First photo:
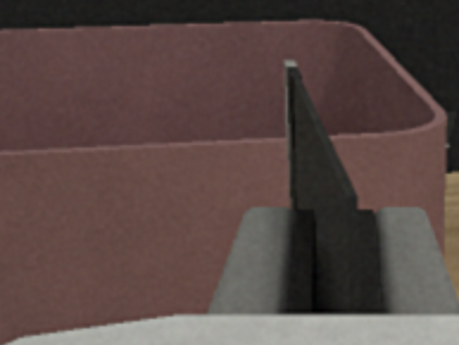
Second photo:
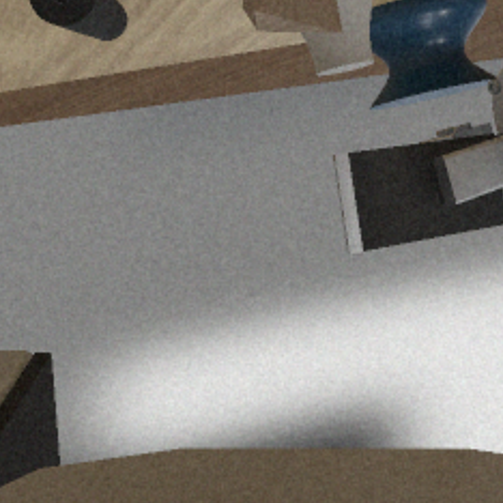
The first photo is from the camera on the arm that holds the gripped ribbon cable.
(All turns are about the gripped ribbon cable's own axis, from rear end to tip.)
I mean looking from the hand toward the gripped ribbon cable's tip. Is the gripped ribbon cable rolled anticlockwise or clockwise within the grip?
Anticlockwise
